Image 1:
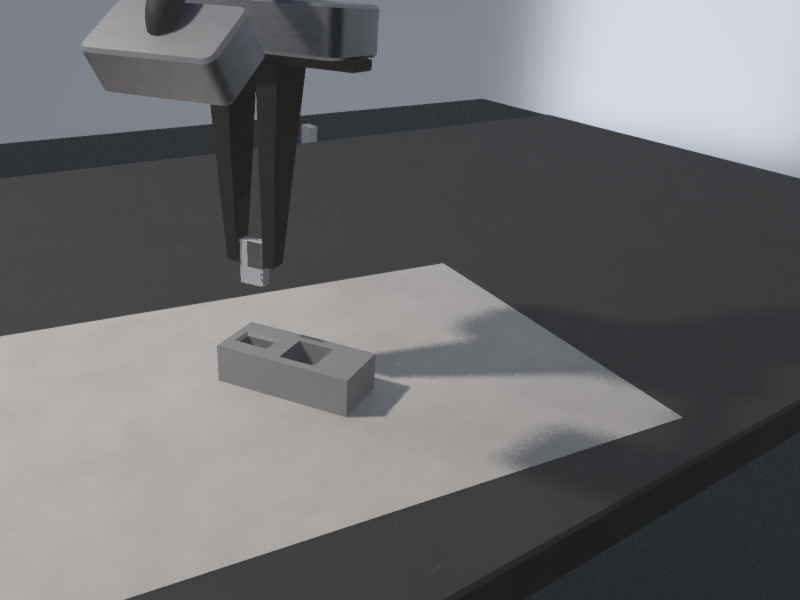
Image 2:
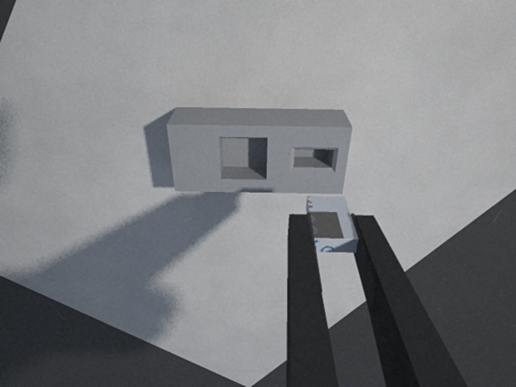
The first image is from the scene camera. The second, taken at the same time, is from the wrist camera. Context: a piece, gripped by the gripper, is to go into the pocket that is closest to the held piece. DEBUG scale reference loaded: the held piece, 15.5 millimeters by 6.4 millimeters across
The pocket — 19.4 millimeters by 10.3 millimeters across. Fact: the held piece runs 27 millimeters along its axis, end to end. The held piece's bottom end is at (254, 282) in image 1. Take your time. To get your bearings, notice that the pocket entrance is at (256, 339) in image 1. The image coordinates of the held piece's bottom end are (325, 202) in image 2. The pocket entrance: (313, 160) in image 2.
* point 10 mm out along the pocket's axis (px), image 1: (256, 325)
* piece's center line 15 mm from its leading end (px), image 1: (254, 259)
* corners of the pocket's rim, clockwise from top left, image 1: (238, 339), (248, 333), (274, 340), (265, 346)
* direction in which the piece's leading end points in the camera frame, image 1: [-0.05, 0.91, 0.40]
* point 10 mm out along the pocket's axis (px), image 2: (316, 169)
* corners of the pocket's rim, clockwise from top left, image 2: (294, 150), (334, 151), (332, 169), (293, 168)
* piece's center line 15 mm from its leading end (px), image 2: (330, 224)
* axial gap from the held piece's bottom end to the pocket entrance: 37.9 mm
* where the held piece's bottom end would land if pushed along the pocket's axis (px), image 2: (314, 160)
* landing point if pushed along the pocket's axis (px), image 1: (256, 339)
